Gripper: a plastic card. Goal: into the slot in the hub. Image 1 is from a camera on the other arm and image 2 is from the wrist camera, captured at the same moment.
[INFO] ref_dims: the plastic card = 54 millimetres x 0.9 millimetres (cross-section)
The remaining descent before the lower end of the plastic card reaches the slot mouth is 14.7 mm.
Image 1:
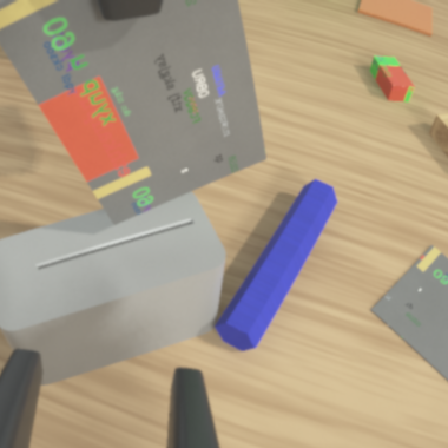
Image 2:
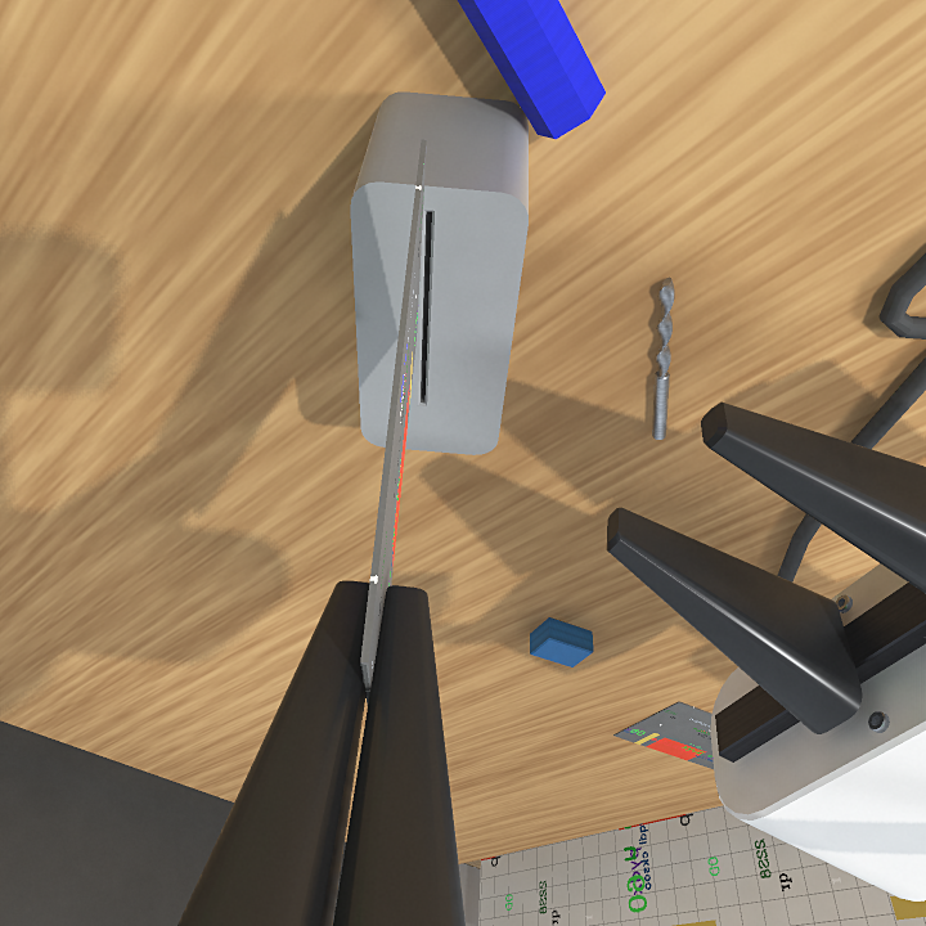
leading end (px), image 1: (190, 191)
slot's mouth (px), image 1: (115, 243)
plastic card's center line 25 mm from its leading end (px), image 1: (171, 140)
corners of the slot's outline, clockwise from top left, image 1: (40, 264), (188, 220), (189, 223), (41, 267)
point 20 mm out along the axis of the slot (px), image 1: (110, 203)
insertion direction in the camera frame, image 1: [0.02, 0.54, 0.84]
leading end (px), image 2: (418, 253)
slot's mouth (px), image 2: (425, 319)
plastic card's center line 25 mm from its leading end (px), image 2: (407, 358)
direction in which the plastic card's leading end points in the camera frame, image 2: [0.06, -0.89, 0.45]
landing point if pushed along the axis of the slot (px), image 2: (425, 215)
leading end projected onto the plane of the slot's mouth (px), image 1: (189, 220)

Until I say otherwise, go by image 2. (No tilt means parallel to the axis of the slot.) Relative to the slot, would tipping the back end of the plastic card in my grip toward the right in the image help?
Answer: No

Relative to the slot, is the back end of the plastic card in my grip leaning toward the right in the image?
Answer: Yes

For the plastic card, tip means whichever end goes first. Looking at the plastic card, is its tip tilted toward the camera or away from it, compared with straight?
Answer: toward

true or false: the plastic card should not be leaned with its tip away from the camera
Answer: false

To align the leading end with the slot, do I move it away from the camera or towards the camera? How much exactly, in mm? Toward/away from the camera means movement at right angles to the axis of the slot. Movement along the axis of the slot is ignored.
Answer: 26.4 mm away

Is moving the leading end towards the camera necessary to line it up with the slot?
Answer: no

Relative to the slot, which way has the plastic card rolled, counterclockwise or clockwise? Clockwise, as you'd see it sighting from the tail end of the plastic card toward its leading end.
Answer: clockwise

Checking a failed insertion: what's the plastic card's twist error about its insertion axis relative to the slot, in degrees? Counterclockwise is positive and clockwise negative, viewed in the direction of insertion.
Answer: -2.0°
